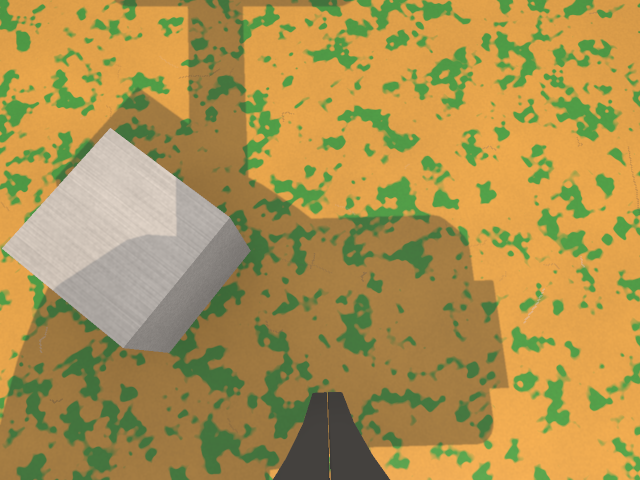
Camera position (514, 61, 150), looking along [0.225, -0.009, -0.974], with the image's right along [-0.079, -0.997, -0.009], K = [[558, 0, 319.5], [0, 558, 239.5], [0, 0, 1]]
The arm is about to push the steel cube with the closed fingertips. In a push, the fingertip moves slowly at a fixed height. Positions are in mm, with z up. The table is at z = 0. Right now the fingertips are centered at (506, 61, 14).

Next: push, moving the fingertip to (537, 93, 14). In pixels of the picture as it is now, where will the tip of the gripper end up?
(185, 284)

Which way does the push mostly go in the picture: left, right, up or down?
left

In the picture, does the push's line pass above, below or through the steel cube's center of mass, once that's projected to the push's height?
Through it

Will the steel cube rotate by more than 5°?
No.
